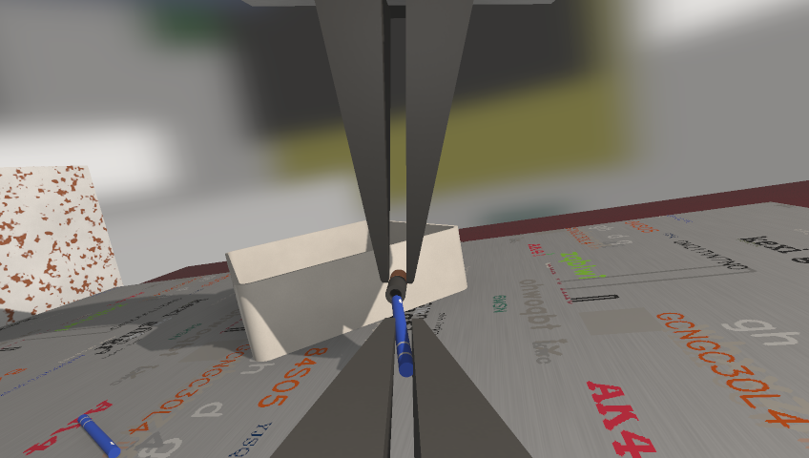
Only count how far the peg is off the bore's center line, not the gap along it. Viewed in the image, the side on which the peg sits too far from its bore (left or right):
Right

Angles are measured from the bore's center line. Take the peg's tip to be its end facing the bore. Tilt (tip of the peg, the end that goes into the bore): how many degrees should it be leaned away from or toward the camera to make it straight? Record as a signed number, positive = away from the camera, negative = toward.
-2°

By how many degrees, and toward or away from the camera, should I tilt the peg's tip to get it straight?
2 degrees, toward the camera.

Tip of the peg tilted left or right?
Left

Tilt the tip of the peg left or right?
Right

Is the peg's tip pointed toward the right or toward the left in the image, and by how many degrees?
Toward the left, 7°
